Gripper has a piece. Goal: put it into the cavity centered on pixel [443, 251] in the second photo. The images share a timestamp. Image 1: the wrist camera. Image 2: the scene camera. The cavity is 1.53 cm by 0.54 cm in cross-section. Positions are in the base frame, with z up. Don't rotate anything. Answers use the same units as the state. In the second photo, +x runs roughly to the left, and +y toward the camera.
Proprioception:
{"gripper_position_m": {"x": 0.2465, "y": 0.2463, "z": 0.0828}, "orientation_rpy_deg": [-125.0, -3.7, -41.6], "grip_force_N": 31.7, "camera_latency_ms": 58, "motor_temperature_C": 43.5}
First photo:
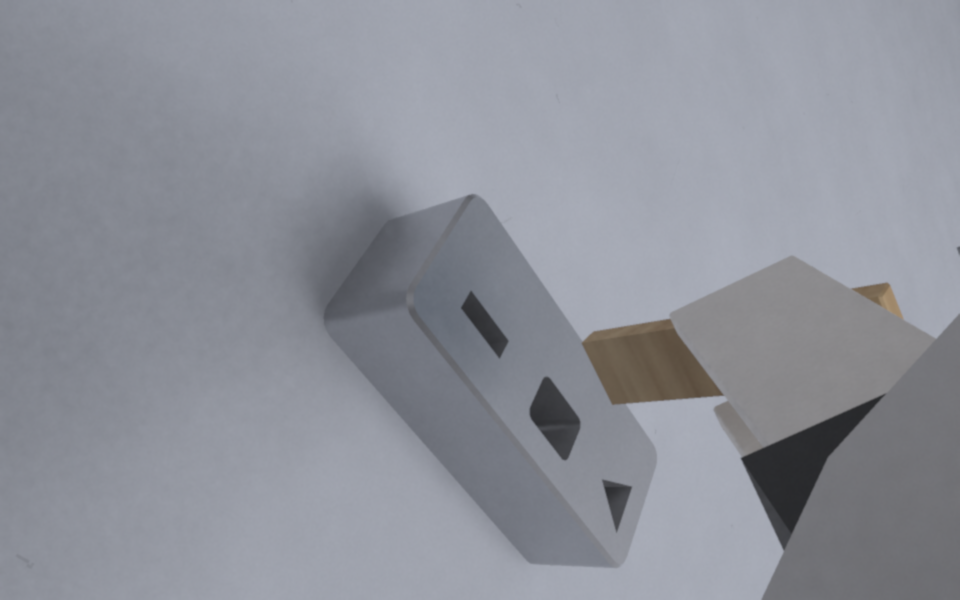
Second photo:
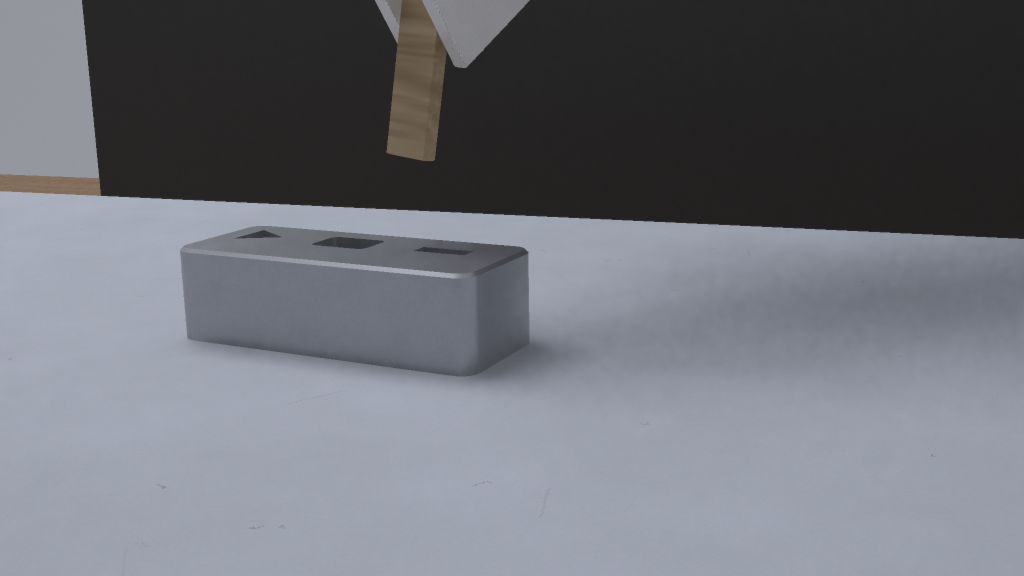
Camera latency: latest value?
58 ms
